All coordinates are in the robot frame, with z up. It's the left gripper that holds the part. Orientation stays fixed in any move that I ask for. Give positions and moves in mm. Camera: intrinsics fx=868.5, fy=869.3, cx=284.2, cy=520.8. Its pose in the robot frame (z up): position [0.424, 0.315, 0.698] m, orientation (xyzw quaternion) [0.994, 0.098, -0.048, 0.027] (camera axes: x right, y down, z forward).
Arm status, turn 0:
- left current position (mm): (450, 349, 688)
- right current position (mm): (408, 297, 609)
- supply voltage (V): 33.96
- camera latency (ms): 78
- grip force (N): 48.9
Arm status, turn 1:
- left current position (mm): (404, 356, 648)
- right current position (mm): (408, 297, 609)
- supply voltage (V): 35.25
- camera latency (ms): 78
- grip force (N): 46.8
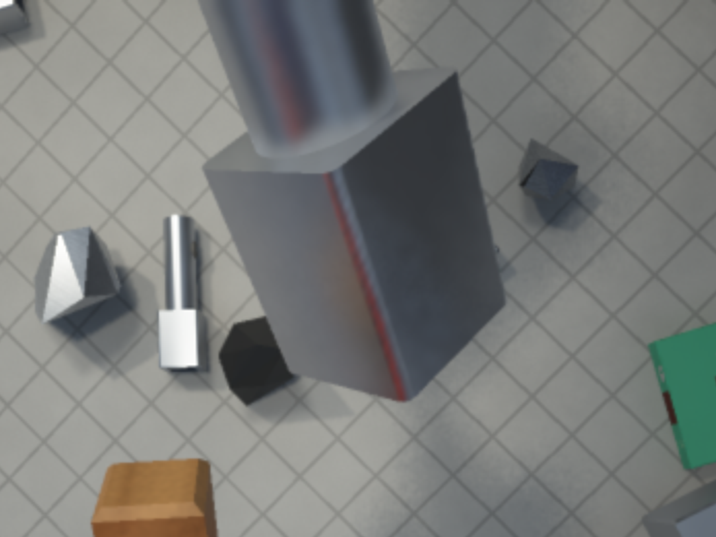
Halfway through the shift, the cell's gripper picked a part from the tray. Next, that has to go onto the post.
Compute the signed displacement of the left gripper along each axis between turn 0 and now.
(-46, 7, -40)
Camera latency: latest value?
78 ms
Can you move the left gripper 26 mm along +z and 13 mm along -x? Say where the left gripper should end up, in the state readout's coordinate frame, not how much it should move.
(391, 356, 674)
